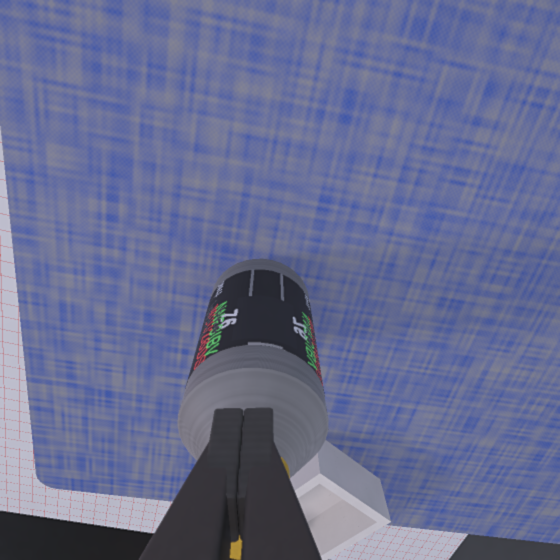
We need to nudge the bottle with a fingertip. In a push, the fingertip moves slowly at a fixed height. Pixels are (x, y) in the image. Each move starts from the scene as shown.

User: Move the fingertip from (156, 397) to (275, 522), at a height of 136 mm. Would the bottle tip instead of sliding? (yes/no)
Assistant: yes

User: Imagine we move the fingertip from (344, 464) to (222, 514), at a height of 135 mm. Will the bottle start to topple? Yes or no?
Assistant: Yes
